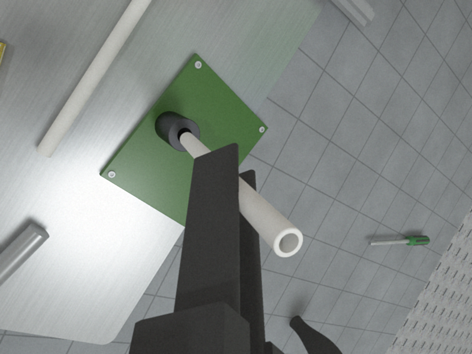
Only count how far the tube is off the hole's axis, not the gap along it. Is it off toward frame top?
No
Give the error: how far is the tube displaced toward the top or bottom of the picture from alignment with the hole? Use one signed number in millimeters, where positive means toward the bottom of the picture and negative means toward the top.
+1.8 mm
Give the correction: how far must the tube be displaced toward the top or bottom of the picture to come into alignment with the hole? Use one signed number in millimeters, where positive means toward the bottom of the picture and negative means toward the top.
-1.8 mm
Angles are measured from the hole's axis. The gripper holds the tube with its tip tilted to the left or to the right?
The tip is tilted to the right.
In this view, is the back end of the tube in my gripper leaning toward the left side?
Yes
